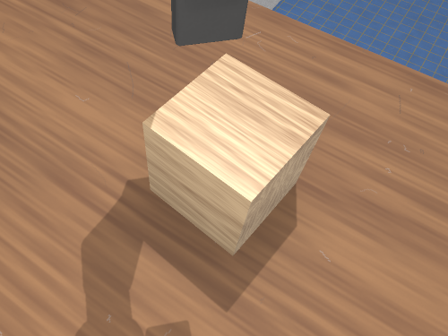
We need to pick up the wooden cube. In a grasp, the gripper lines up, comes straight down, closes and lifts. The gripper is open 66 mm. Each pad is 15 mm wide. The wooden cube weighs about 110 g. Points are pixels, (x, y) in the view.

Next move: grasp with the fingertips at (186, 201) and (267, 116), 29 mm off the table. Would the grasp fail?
No
